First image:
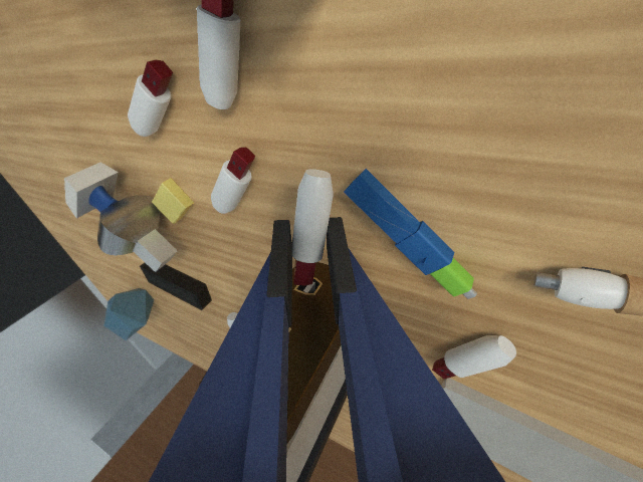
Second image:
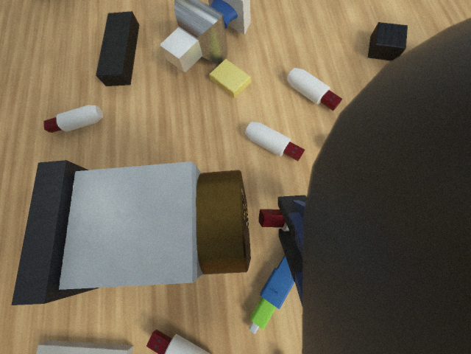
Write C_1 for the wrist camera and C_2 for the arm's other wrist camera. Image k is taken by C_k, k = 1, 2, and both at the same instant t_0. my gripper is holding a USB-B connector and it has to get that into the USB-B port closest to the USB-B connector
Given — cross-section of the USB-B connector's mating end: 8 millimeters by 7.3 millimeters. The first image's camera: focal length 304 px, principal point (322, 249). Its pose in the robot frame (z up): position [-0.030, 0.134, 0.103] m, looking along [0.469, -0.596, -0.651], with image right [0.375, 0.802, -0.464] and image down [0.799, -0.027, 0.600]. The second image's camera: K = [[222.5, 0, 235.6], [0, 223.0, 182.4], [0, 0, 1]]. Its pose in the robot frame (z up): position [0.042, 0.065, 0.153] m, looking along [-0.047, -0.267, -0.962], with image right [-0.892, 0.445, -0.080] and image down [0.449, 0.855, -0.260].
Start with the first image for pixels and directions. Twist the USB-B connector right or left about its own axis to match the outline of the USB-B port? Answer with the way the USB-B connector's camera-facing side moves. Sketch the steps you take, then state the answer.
Across its tip, its midline runs from (293, 279) to (312, 280)
Matched to the USB-B port, that would run from (295, 276) to (311, 283)
So it's rolled about 32° right
=> left
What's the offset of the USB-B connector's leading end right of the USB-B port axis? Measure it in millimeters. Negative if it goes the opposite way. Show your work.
Tip at (303, 280), USB-B port at (309, 285)
Gap along the axis ≈ 7.0 mm
Pushed straight in, it lands at (304, 291)
Its miss has a component of 5.5 px left
Scale that way ≈ 2.4 px/mm
Offset = 5.5 / 2.4 = 2.3 mm
=> -2.3
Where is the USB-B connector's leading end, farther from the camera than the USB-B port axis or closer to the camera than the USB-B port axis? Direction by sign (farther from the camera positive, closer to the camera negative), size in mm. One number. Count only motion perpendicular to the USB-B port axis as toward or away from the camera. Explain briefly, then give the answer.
The first image: tip at (303, 280), USB-B port at (309, 285)
The second image: tip at (260, 218), USB-B port at (247, 220)
Let g be the gap along the axis, d the offset away from the first image's camera, and s the offset to the right in the first image
s ≈ -2.3 mm
In the first image it looks 2.4 mm out along the axis: 0.66 g + 0.75 d + 0.01 s = 2.4
In the second image it looks 6.9 mm out along the axis: 1.0 g + 0.02 d + 0.01 s = 6.9
Solving: g = 7.0 mm, d = -2.9 mm
=> -2.9
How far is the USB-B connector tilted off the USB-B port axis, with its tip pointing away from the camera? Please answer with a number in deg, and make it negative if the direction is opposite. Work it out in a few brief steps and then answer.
If it were straight, the USB-B connector would be seen about 43° from end-on
It's seen about 56° from end-on
Its back end leans 56 - 43 = 13° farther from the camera, so its tip points closer to the camera
=> -13
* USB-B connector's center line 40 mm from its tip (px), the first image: (316, 182)
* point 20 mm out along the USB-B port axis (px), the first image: (306, 250)
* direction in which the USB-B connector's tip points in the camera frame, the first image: [-0.15, 0.87, 0.47]
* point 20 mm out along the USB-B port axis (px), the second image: (285, 217)
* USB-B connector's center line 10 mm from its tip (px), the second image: (278, 218)
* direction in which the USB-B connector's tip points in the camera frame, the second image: [-0.98, -0.05, -0.20]
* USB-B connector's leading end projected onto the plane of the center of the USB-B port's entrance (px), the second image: (247, 219)
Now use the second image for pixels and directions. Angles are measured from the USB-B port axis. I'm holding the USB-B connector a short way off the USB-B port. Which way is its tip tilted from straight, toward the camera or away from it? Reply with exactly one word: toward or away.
toward
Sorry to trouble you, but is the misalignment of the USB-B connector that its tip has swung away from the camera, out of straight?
No
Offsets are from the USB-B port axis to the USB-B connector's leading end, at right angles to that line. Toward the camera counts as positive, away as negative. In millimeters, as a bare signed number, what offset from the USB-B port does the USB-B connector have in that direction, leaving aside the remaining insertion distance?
3.7
